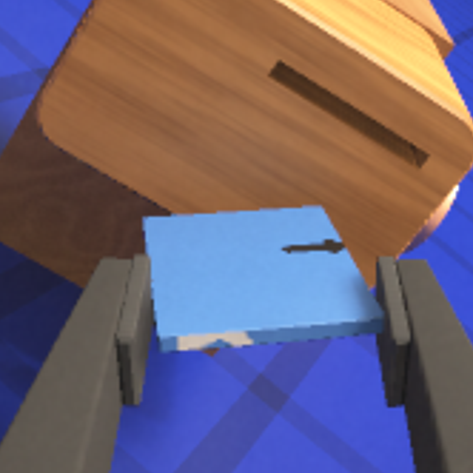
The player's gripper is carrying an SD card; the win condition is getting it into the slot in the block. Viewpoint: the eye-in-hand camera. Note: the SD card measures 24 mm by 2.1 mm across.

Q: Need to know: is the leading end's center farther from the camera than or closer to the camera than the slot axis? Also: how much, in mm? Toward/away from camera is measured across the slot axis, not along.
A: farther, 12 mm

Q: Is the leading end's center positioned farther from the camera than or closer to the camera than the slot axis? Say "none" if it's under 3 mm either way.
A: farther

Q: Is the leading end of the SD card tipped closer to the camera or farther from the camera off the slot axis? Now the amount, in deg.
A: farther, 5.5°

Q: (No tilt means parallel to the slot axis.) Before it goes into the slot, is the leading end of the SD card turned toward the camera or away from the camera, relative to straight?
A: away

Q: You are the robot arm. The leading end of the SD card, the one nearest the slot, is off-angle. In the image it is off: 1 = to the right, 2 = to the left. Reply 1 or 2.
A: 2

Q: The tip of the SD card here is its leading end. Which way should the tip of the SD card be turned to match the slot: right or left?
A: Right

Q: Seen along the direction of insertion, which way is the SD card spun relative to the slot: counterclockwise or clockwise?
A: It's spun counterclockwise.

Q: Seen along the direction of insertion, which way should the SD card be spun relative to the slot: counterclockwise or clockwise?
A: It should be spun clockwise.
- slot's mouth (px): [351, 116]
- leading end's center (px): [233, 218]
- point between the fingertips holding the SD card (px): [263, 287]
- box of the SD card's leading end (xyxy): [142, 205, 320, 231]
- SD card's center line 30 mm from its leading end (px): [270, 326]
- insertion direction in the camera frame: [0.01, -0.42, 0.91]
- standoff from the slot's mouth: 4 mm
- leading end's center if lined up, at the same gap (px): [353, 128]
